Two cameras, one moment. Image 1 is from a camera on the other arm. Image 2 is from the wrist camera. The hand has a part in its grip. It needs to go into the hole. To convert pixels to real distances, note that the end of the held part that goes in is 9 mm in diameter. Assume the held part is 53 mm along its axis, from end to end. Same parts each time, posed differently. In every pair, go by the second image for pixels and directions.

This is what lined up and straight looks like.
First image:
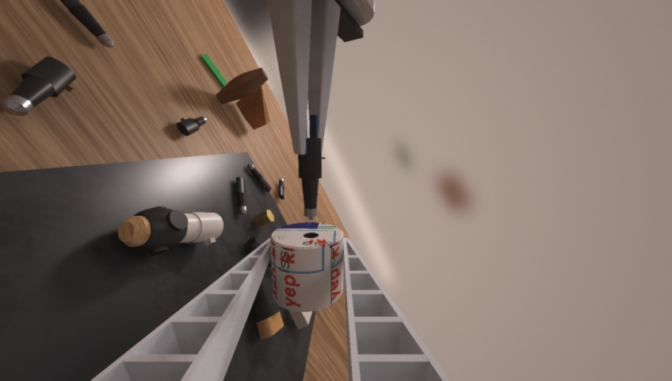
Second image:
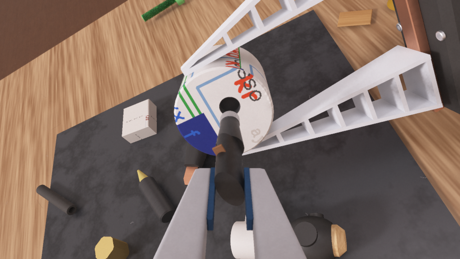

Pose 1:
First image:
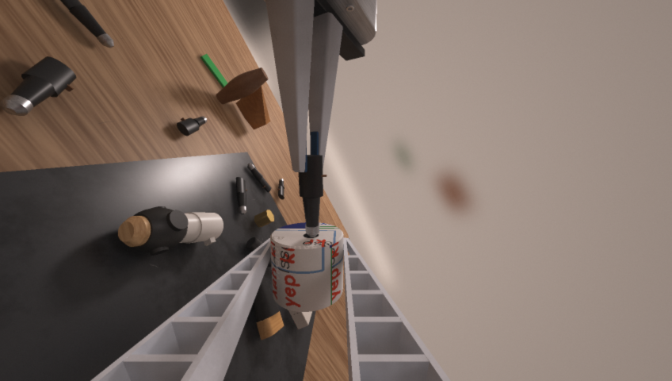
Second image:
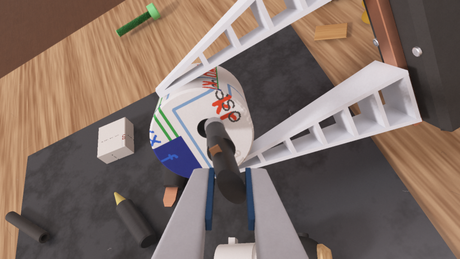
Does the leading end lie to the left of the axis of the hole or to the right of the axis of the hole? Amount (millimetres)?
Right, 2 mm

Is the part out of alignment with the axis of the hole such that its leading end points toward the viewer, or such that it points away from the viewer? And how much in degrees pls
Away, 3°
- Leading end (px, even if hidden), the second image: (213, 123)

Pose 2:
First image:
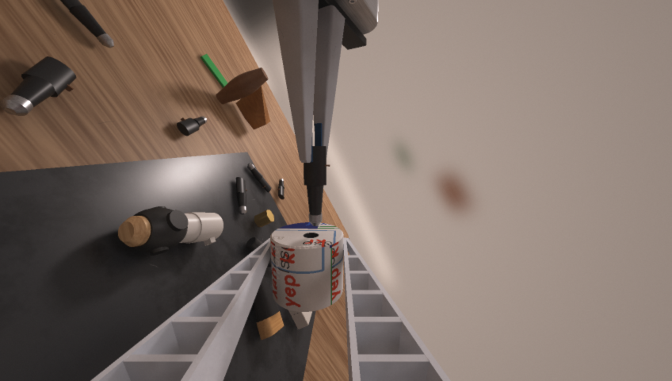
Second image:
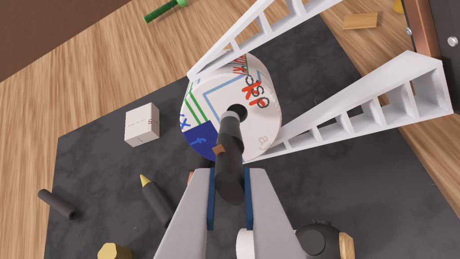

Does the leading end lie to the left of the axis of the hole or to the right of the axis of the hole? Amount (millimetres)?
Left, 3 mm

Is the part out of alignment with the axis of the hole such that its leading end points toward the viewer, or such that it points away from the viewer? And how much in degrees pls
0°
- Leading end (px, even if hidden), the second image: (229, 116)

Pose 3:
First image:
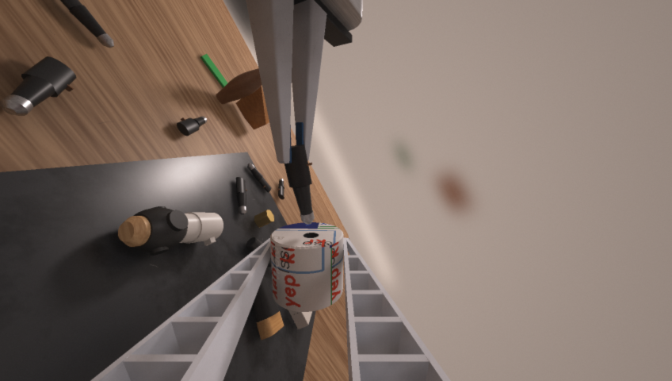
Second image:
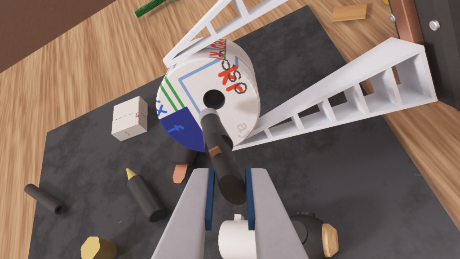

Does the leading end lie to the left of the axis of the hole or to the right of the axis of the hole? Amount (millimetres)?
Left, 2 mm

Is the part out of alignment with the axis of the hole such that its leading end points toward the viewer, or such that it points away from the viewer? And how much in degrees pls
Toward, 1°
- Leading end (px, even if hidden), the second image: (207, 113)
